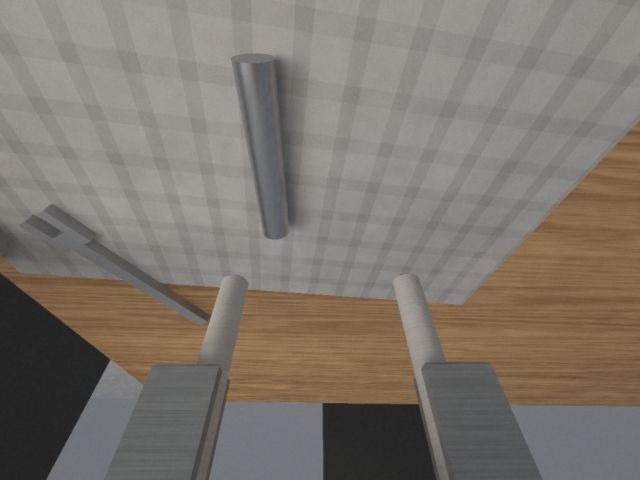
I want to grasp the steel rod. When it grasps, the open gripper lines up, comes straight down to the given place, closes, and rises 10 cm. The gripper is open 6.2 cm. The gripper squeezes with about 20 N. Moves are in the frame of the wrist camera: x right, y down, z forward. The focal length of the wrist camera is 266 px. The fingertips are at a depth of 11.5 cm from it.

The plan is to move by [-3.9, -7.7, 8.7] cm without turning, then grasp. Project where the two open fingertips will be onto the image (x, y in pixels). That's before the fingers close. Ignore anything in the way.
[228, 160] and [309, 160]

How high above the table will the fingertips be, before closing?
0.4 cm

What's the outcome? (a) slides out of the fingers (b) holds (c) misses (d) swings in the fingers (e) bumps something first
b
